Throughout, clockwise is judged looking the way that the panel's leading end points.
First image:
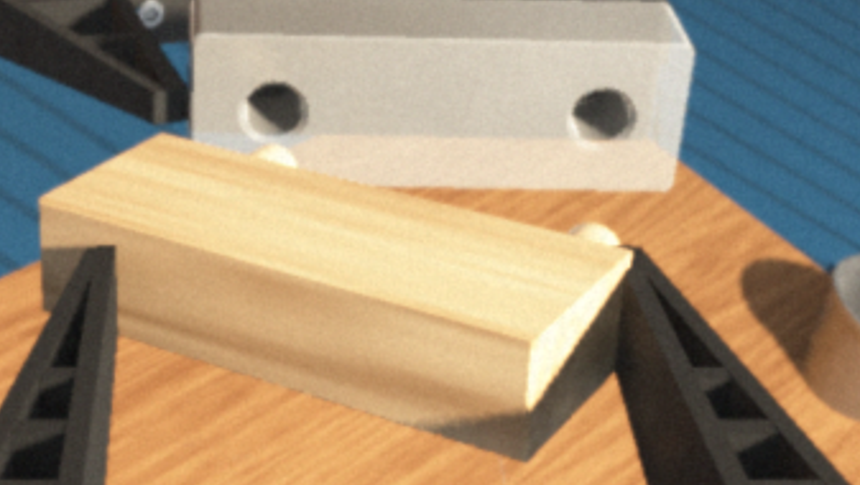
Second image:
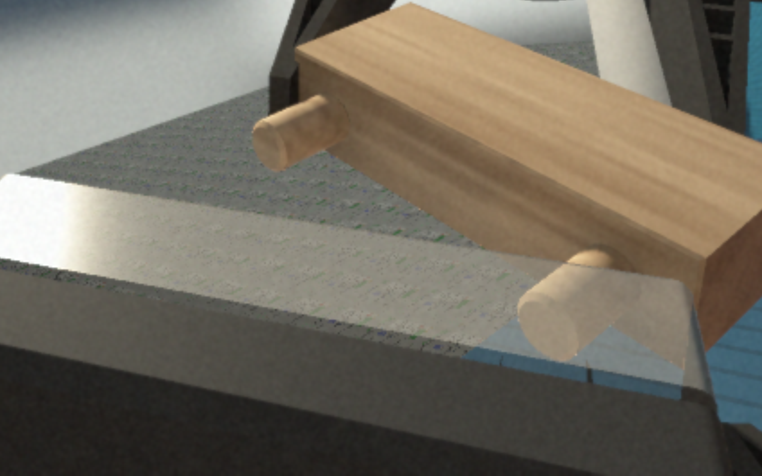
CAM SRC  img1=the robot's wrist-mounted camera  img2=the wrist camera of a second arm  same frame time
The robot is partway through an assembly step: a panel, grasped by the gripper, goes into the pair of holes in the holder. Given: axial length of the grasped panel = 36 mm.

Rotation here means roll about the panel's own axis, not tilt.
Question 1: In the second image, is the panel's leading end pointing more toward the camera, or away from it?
Toward
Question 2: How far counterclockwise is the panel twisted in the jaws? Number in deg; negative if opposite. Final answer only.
-1.2
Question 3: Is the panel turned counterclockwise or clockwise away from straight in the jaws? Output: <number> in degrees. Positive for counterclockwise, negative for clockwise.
-1.2
